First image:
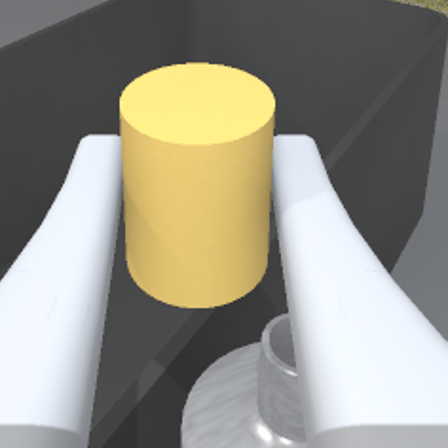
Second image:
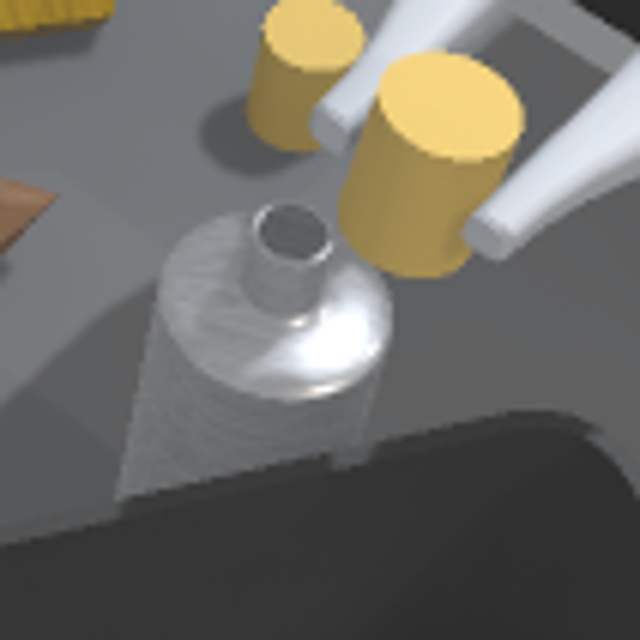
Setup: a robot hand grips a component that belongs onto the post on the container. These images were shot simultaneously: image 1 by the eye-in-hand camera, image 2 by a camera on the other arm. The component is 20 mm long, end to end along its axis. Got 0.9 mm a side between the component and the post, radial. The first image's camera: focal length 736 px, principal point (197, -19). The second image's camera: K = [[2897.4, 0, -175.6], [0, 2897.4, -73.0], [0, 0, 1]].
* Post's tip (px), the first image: (303, 342)
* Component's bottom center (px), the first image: (197, 255)
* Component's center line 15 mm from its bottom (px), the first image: (197, 143)
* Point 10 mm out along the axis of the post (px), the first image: (309, 273)
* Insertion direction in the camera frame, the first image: [-0.02, 0.95, 0.31]
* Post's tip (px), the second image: (293, 232)
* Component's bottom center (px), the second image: (405, 225)
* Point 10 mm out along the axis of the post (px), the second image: (307, 179)
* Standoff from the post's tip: 12.5 mm
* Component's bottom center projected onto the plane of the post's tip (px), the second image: (385, 292)
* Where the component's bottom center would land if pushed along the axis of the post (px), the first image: (194, 342)
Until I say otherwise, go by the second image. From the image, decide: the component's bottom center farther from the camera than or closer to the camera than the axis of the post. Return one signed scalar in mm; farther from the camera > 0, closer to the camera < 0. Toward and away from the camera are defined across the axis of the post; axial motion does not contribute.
-4.8
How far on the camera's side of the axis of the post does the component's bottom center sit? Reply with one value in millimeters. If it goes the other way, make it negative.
4.8
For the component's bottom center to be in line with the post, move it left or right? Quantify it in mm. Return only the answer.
12.0 mm left
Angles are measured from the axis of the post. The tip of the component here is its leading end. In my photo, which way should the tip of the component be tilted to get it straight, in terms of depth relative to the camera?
Away from the camera
